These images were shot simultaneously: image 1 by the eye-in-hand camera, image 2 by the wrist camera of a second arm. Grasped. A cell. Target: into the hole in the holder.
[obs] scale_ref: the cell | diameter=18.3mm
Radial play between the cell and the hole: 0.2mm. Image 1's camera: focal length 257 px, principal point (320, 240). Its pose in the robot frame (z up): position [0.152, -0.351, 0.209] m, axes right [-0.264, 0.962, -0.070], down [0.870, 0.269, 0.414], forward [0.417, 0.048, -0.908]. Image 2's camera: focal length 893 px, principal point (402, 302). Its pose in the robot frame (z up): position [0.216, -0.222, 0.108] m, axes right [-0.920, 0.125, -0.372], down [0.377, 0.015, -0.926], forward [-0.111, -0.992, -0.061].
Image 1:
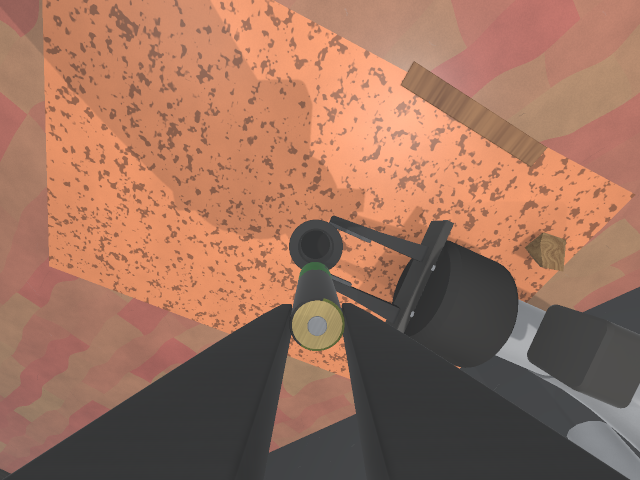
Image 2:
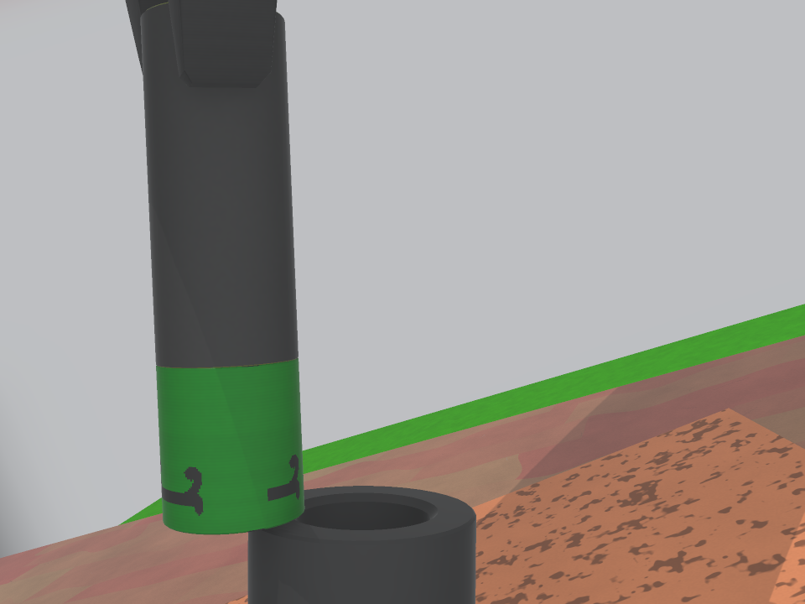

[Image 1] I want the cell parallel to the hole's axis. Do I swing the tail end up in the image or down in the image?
Up
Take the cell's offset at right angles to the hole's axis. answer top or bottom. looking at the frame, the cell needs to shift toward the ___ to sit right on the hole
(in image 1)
top
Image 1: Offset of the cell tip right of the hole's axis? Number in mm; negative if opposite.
-0.6
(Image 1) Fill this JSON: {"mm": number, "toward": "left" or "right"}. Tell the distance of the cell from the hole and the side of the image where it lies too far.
{"mm": 0.6, "toward": "left"}
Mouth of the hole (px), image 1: (316, 246)
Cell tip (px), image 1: (315, 277)
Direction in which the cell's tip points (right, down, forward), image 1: [-0.03, -0.10, 0.99]
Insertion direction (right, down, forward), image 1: [-0.04, -0.05, 1.00]
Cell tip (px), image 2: (234, 516)
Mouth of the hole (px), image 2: (362, 509)
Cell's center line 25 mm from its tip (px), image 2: (226, 326)
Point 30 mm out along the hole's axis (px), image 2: (364, 293)
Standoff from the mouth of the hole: 0.5 mm
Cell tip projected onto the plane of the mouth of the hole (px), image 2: (234, 520)
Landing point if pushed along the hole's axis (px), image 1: (315, 277)
